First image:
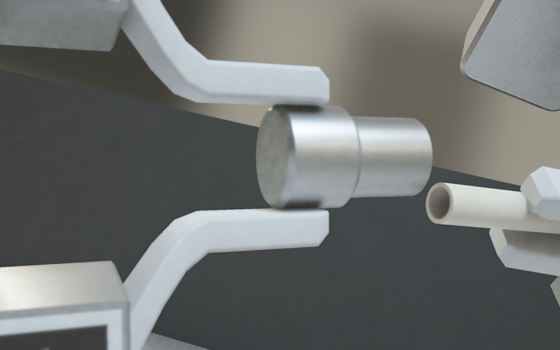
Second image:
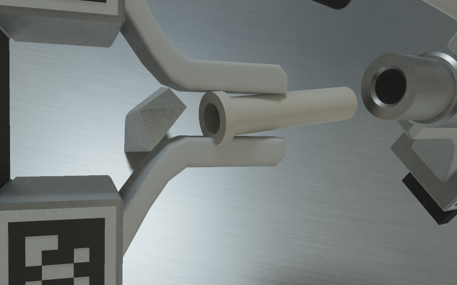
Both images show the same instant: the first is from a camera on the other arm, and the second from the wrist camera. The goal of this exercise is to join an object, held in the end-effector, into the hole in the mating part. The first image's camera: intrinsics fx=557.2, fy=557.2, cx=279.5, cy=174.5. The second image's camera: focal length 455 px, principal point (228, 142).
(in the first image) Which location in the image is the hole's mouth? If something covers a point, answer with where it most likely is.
(408, 157)

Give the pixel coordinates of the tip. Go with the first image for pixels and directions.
(439, 203)

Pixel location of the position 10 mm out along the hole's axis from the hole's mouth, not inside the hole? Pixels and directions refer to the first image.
(459, 157)

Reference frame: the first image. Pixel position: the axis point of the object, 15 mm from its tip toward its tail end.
(509, 210)

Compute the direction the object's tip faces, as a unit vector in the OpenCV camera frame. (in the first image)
[-0.91, -0.10, -0.39]

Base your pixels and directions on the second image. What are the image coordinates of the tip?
(344, 103)

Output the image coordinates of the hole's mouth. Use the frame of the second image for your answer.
(387, 86)

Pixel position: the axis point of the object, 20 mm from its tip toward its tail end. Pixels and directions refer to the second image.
(264, 112)

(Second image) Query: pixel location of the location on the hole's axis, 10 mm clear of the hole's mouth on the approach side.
(352, 83)

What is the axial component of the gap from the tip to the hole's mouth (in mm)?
3.4

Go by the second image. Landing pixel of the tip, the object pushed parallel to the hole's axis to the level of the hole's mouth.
(356, 103)

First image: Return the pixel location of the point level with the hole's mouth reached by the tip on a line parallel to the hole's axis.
(420, 203)

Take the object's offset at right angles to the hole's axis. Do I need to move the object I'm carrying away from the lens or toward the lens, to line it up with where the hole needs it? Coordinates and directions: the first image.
I need to move it away from the lens.

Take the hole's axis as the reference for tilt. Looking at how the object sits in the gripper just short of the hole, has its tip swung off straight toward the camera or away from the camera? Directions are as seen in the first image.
Its tip has swung 3° toward the camera.

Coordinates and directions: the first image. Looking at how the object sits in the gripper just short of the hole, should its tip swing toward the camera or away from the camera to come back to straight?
Its tip should swing 3° away from the camera.

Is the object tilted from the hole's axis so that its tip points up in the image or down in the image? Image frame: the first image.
up

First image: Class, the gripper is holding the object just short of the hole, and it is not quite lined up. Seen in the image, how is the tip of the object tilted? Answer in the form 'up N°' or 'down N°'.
up 6°

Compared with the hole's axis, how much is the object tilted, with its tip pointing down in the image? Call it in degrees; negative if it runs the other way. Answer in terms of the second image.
-7

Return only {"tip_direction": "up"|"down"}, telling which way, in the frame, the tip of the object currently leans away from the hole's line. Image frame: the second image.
{"tip_direction": "up"}
